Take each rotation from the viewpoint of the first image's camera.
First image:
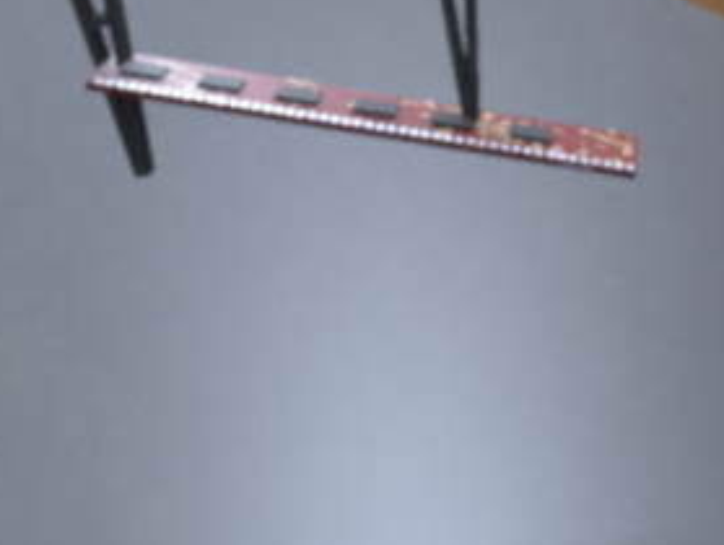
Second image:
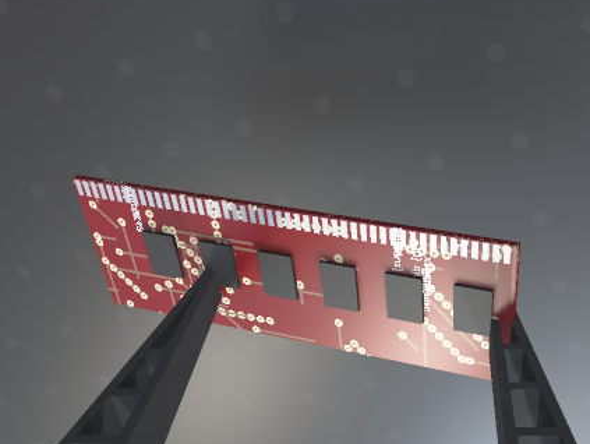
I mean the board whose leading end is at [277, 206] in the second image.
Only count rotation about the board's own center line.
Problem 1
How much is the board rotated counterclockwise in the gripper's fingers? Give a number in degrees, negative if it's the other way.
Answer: -19
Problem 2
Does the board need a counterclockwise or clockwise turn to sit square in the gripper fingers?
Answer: counterclockwise
